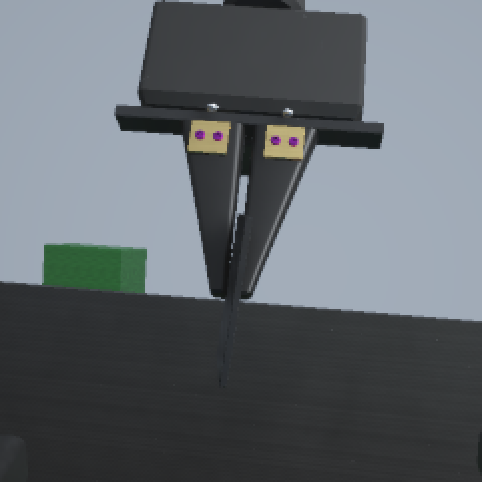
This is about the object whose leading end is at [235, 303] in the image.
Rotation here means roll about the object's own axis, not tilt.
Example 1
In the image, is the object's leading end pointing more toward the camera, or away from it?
toward
